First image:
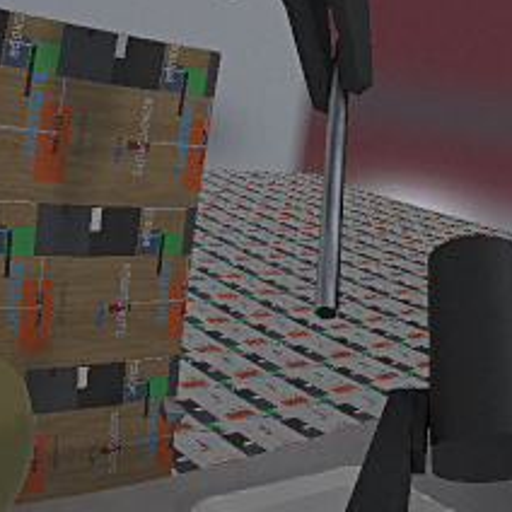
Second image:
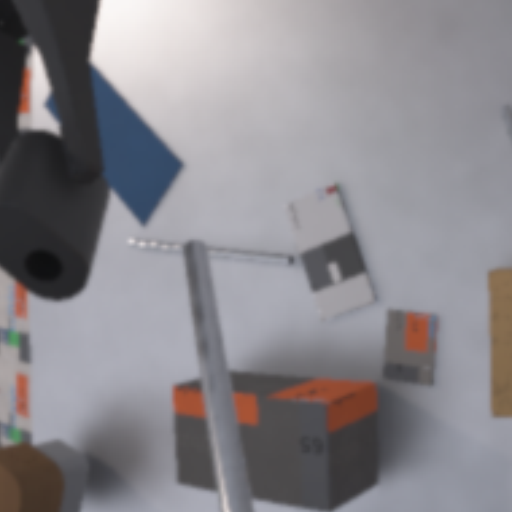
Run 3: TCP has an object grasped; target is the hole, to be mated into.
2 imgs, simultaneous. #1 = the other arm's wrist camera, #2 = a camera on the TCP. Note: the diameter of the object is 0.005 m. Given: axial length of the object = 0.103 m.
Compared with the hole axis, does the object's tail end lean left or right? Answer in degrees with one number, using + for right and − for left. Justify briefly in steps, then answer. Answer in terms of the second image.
Tip at (195, 249)
50 mm back along its center line: (225, 440)
If it were straight, that would be at (180, 424)
The difference has a component of 48.4 px right
At about 6.31 px/mm, that's 48.4 / 6.31 = 7.7 mm
Its tail end leans asin(7.7 / 50) = 9° that way, so its tip points left
Answer: 9
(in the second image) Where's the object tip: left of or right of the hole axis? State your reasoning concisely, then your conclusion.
Tip at (195, 249), hole at (43, 266)
Gap along the axis ≈ 2.9 mm
Pushed straight in, it lands at (195, 241)
Its miss has a component of 143.9 px right
Scale that way ≈ 4.8 px/mm
Offset = 143.9 / 4.8 = 30.0 mm
Answer: Right
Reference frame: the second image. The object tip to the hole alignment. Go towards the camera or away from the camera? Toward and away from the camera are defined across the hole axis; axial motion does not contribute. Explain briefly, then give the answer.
The second image: tip at (195, 249), hole at (43, 266)
The first image: tip at (326, 312), hole at (475, 285)
Let g be the gap along the axis, d the offset away from the second image's camera, and s the offset to the right in the second image
s ≈ 30.0 mm
In the second image it looks -13.0 mm out along the axis: 0.61 g + 0.79 d - 0.1 s = -13.0
In the first image it looks -4.9 mm out along the axis: 0.88 g - 0.29 d - 0.39 s = -4.9
Solving: g = 2.8 mm, d = -14.8 mm
Answer: Away
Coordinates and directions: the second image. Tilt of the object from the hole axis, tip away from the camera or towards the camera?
Towards
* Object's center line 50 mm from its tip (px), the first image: (335, 148)
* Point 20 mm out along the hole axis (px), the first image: (470, 197)
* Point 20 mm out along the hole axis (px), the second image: (24, 324)
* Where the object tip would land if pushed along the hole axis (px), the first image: (325, 325)
